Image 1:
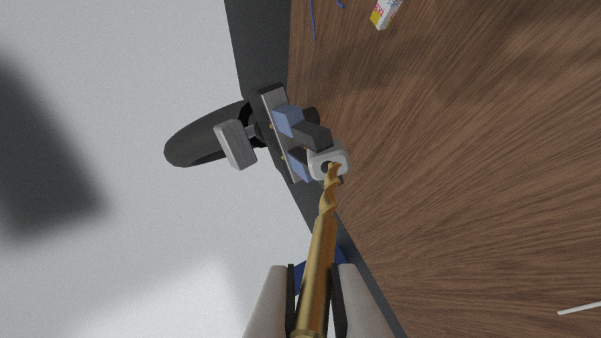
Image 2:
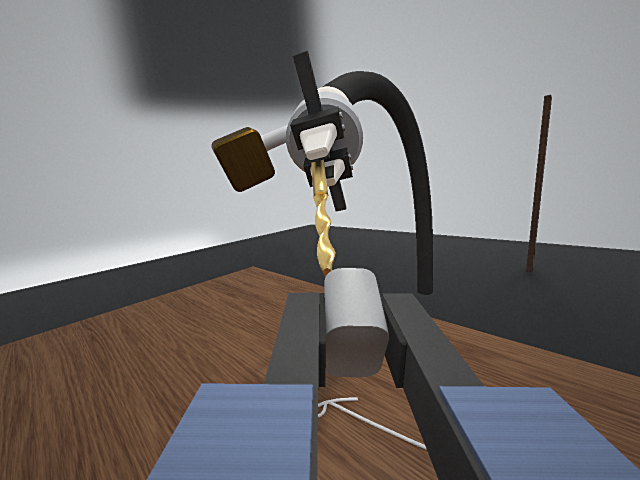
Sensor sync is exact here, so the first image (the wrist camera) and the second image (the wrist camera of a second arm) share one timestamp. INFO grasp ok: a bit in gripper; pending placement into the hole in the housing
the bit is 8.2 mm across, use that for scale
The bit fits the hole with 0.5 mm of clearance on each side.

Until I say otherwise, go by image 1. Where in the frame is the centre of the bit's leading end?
(335, 164)
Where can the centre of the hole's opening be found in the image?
(328, 167)
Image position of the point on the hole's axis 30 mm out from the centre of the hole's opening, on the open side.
(334, 192)
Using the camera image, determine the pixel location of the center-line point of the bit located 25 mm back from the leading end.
(331, 186)
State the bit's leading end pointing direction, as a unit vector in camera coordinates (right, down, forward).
[0.20, -0.43, 0.88]
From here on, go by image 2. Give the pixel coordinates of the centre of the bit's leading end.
(328, 273)
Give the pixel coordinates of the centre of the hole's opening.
(347, 288)
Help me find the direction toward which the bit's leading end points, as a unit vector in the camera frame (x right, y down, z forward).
[0.06, 0.73, -0.68]
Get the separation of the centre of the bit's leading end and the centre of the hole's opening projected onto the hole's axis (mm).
12.4 mm
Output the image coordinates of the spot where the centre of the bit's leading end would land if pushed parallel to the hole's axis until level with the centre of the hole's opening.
(328, 296)
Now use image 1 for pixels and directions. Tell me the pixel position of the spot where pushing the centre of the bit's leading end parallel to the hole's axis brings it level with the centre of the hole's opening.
(332, 156)
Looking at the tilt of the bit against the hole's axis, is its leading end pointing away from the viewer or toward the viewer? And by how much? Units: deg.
Away, 4°
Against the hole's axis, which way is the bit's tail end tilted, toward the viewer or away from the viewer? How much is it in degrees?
Toward, 4°
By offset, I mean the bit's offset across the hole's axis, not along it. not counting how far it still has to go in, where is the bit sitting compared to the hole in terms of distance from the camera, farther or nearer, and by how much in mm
nearer, 6.7 mm
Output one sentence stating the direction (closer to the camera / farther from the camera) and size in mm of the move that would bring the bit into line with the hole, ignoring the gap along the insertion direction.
Move it 6.7 mm farther from the camera.
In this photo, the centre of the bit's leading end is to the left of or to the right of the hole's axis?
Right
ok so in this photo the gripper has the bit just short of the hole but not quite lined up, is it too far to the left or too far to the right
too far to the right
